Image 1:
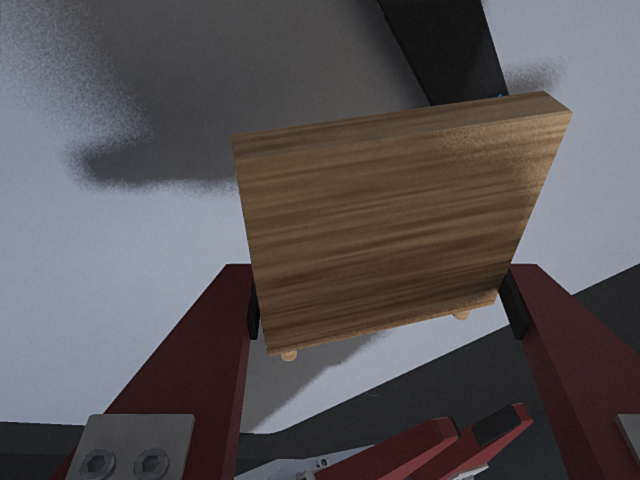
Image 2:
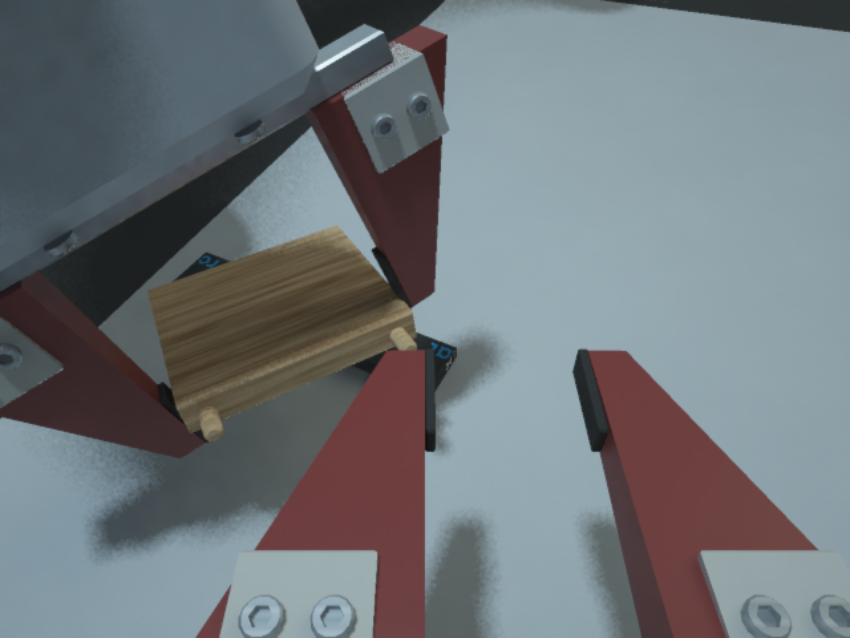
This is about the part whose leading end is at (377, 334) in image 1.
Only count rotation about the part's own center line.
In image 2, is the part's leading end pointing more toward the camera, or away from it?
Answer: toward
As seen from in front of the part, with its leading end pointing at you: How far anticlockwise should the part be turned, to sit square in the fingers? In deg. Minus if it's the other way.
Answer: 14.7
